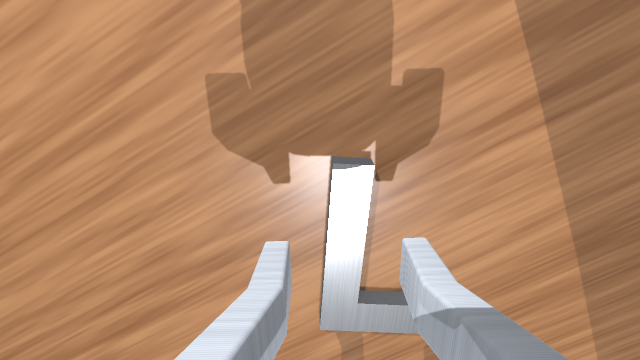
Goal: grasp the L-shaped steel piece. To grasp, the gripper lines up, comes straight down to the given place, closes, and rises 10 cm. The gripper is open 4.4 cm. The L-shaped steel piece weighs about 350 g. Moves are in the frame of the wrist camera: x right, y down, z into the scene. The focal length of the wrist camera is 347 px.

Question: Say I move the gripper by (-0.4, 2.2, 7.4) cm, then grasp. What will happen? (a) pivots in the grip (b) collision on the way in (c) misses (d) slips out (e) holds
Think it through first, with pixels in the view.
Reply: Open fingertips: (294, 270) and (366, 268)
Their height above the table: 0.3 cm
Way in: clear.
The fingers overlap it by 1.0 cm from their tips.
Width at the pads: 2.1 cm
Once gripped, the pads press on it head-on.
Weight: about 350 g
Center of mass: (363, 272), 1.3 cm horizontally from the middle of where it's gripped
The pads can hold that.
Answer: e

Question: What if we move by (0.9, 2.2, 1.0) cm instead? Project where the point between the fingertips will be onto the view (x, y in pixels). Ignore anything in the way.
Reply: (365, 307)

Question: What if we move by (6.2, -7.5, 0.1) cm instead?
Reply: (499, 75)

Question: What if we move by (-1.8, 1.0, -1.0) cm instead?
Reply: (299, 295)

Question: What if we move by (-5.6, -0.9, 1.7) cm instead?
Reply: (219, 233)

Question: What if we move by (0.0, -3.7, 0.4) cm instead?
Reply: (345, 169)

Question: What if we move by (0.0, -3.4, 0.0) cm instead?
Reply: (345, 178)
